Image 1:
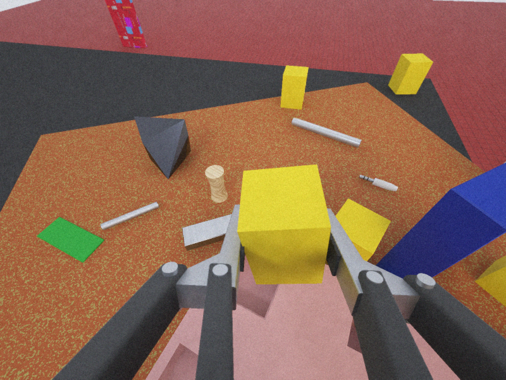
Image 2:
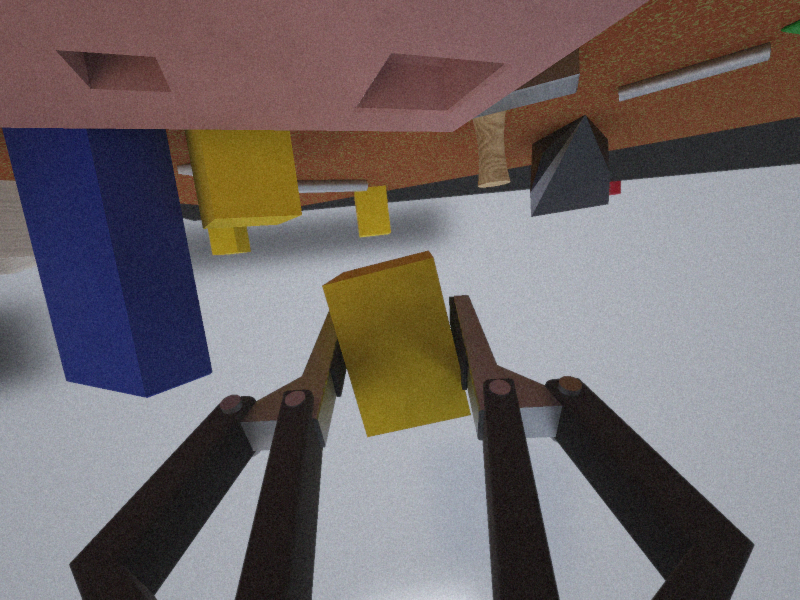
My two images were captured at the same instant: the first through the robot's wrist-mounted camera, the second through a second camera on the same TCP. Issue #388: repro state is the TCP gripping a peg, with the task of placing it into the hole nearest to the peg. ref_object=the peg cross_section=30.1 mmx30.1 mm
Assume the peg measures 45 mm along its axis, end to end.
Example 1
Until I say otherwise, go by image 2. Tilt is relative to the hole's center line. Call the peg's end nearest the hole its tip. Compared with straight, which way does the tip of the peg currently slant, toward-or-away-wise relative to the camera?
Toward the camera
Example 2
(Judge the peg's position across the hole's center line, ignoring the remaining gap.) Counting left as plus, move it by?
-18.1 mm
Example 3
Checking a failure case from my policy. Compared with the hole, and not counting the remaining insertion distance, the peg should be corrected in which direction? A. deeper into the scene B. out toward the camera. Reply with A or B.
A
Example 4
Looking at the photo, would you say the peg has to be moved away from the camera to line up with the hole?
Yes
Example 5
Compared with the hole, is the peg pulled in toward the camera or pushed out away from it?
Pulled in
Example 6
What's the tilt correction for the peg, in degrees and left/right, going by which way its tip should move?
8° right
